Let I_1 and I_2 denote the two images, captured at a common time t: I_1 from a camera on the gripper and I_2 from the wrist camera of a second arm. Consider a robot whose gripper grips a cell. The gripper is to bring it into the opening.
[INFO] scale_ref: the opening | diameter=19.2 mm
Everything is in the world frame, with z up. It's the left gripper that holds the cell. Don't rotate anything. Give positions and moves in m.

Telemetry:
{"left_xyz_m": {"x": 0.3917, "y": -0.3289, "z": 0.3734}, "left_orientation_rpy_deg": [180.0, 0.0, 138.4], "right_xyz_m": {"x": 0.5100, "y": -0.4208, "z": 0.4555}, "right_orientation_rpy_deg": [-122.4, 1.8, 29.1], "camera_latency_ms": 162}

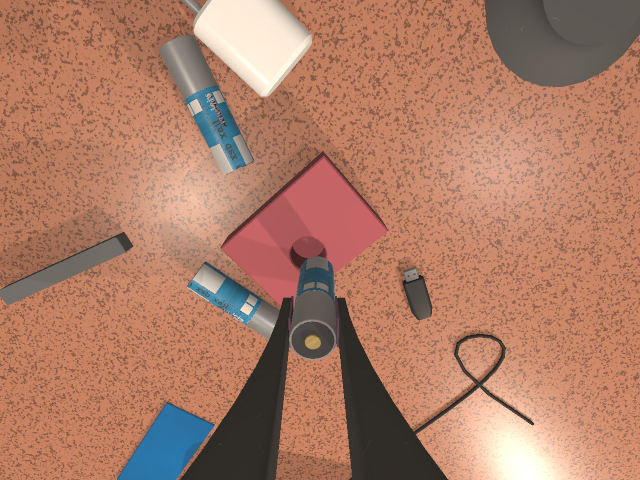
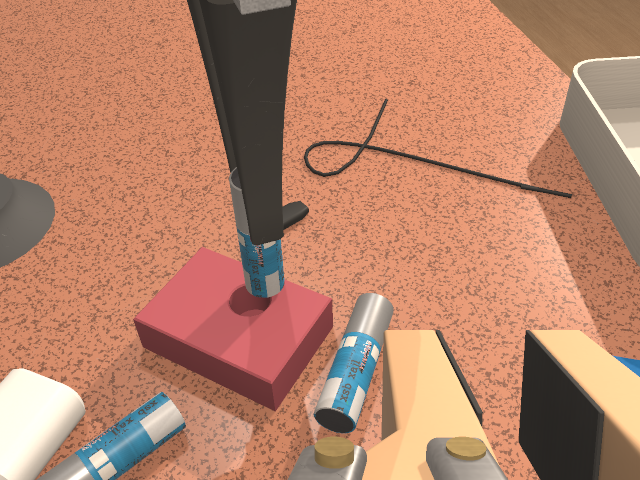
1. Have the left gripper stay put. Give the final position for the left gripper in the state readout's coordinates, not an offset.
{"x": 0.3917, "y": -0.3289, "z": 0.3734}
